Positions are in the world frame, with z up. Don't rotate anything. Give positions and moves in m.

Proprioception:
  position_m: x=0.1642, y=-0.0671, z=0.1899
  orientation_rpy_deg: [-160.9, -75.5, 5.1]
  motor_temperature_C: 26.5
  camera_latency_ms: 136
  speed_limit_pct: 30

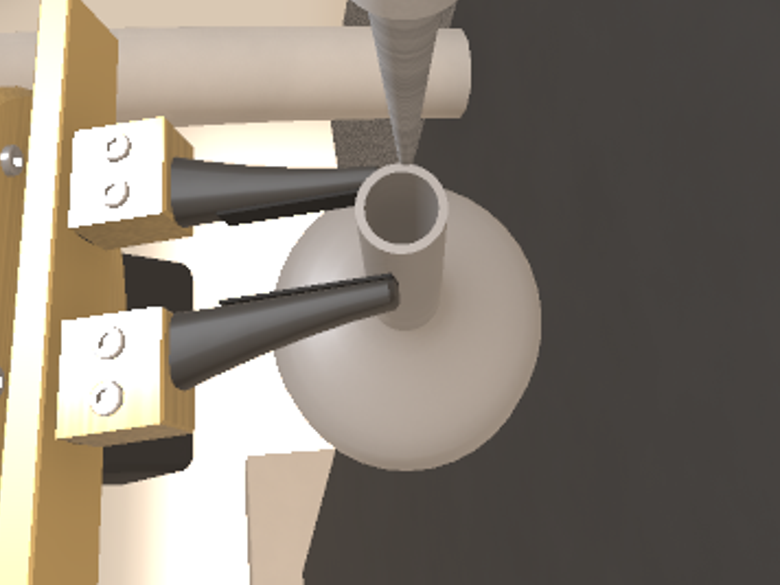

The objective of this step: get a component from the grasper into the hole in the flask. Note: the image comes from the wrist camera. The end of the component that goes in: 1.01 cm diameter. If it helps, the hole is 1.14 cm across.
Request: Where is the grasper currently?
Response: x=0.1642, y=-0.0671, z=0.1899

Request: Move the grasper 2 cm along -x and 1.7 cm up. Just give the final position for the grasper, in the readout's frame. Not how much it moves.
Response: x=0.1442, y=-0.0671, z=0.2069
